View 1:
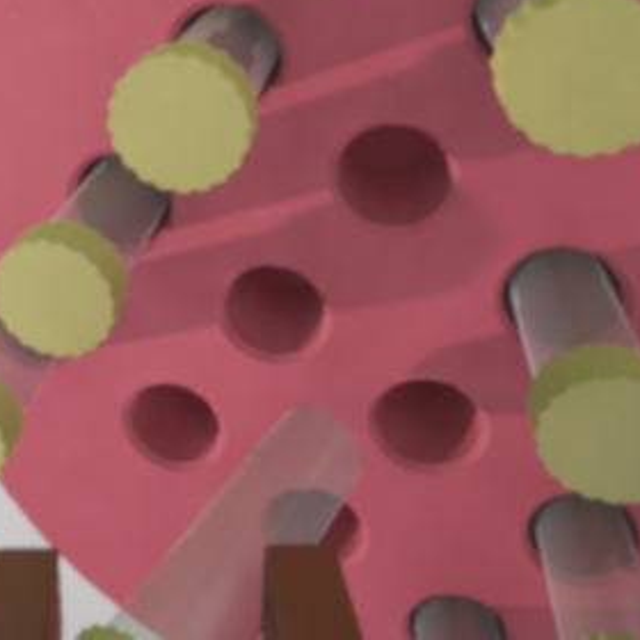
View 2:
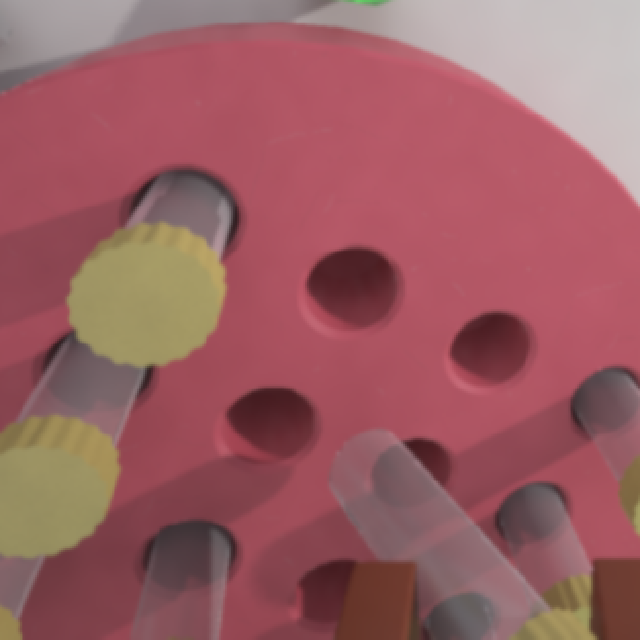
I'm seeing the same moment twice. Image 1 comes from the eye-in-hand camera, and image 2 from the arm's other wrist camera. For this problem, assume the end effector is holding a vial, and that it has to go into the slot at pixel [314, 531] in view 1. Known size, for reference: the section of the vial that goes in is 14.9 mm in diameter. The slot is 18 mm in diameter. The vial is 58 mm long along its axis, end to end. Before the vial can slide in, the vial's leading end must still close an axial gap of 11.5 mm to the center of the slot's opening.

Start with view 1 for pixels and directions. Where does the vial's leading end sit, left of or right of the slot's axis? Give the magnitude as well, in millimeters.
0 mm

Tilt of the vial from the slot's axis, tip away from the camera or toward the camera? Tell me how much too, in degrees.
Toward, 0.6°

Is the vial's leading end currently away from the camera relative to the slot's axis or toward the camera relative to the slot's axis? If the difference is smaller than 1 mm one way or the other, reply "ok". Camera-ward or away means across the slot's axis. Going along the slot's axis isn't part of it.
Toward

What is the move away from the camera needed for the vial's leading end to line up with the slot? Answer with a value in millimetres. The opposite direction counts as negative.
30
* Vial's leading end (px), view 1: (323, 443)
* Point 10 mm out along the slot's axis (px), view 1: (309, 575)
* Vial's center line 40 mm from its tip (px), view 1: (188, 624)
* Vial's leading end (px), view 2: (362, 462)
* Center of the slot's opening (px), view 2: (352, 292)
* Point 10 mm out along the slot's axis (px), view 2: (356, 317)
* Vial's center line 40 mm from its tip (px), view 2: (481, 612)
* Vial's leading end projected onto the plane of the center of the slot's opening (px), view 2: (358, 424)
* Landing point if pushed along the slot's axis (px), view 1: (327, 398)
